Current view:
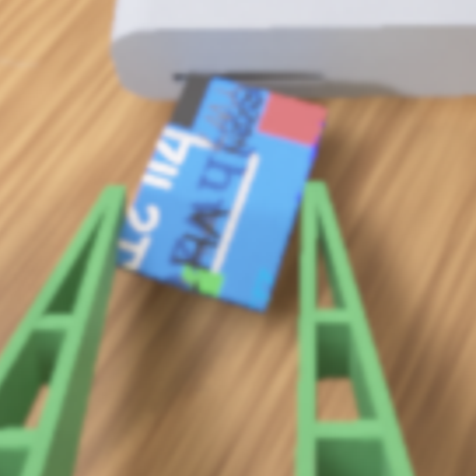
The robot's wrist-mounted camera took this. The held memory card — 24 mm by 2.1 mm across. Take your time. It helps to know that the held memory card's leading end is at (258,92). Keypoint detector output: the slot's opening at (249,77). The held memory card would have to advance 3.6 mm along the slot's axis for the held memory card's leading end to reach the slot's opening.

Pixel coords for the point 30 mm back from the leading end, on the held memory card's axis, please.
(191,274)

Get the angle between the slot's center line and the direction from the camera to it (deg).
61.0°

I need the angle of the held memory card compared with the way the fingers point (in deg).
30.9°

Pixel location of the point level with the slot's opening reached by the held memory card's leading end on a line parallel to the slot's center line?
(259,72)

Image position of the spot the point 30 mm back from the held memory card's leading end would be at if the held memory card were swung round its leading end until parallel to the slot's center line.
(250,281)

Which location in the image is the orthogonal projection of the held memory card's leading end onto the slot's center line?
(248,97)

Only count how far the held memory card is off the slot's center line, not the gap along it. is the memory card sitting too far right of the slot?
yes

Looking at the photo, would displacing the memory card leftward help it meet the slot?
Yes

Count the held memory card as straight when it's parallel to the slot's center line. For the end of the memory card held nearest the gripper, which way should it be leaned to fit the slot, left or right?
right

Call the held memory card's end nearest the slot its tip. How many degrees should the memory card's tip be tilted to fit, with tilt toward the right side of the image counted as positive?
-17.0°

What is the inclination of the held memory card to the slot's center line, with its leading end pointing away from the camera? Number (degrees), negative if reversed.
-2.3

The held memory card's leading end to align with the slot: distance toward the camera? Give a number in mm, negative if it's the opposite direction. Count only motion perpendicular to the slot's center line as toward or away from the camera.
-2

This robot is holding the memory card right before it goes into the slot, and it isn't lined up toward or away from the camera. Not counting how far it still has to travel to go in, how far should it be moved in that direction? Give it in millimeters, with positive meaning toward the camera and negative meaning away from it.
-2 mm
